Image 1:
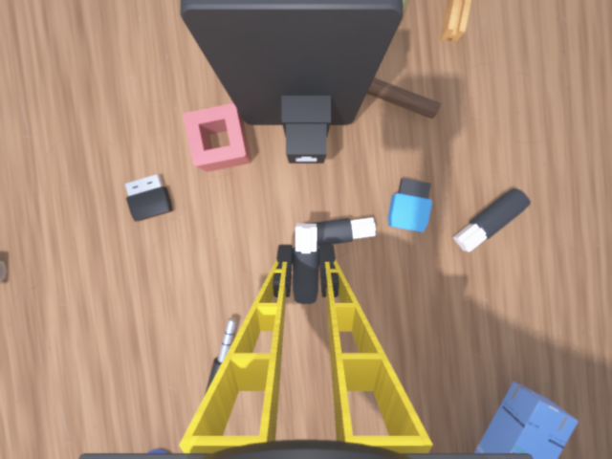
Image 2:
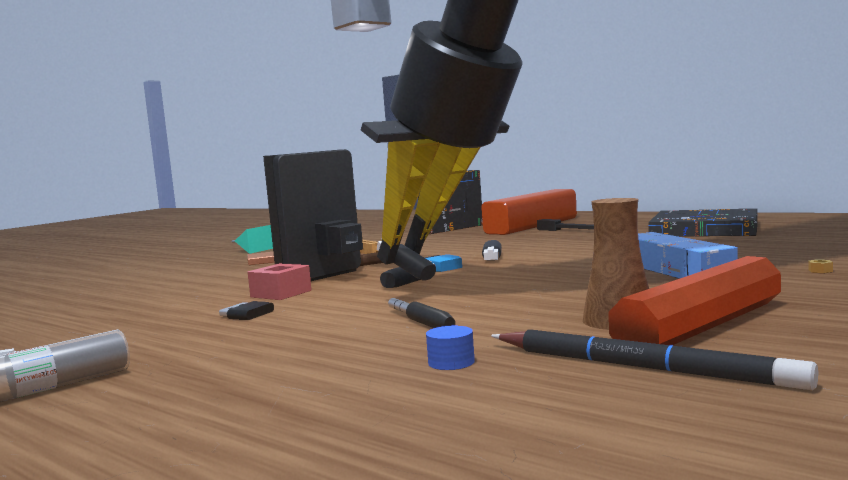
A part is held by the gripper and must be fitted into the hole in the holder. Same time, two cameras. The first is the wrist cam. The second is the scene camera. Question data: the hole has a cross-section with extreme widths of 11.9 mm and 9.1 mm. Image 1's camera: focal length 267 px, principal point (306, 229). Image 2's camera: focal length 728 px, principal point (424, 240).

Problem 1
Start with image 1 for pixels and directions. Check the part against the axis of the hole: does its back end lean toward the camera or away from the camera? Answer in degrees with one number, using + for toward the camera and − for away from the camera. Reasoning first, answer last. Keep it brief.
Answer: If it were straight, the part would be seen about 91° from end-on
It's seen about 111° from end-on
Its back end leans 111 - 91 = 20° away from the camera, so its tip points toward the camera
Answer: -20
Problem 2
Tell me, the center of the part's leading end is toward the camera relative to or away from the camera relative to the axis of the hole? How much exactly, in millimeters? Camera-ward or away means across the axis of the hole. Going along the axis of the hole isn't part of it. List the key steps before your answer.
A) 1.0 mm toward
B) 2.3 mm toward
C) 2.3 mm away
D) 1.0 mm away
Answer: Image 1: tip at (306, 225), hole at (306, 159)
Image 2: tip at (383, 244), hole at (351, 238)
Let g be the gap along the axis, d the offset away from image 1's camera, and s the offset to the right in image 1
s ≈ 0.0 mm
In image 1 it looks 36.6 mm out along the axis: 0.97 g + 0.23 d = 36.6
In image 2 it looks 2.3 mm across the axis (down is positive): 0.98 d - 0.21 s = 2.3
Solving: g = 37.2 mm, d = 2.3 mm
Answer: C
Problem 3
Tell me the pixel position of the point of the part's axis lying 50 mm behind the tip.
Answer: (305, 297)
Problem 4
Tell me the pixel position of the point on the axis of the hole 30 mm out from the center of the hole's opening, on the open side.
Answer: (306, 212)
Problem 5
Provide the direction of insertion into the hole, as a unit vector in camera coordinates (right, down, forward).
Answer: [0.00, -1.00, -0.03]
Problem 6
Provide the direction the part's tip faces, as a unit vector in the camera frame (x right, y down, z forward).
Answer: [0.01, -0.93, -0.37]
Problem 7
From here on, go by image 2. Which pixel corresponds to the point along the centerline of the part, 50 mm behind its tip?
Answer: (428, 272)
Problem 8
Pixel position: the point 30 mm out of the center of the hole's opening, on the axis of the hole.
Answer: (376, 240)
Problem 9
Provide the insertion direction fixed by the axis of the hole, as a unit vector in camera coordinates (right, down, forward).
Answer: [-0.69, -0.05, 0.72]
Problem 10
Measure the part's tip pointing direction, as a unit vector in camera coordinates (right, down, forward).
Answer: [-0.66, -0.39, 0.64]
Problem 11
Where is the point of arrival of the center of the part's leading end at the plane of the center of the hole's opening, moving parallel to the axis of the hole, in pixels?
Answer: (352, 241)
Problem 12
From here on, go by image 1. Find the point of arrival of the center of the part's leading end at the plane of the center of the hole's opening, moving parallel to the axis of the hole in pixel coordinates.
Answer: (306, 160)
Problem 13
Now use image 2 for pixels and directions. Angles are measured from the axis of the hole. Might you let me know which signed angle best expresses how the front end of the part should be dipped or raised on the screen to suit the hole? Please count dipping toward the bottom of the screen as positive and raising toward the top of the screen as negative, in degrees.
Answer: +20°
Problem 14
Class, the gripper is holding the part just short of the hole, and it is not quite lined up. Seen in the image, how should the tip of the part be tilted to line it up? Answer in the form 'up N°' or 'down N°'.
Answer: down 20°
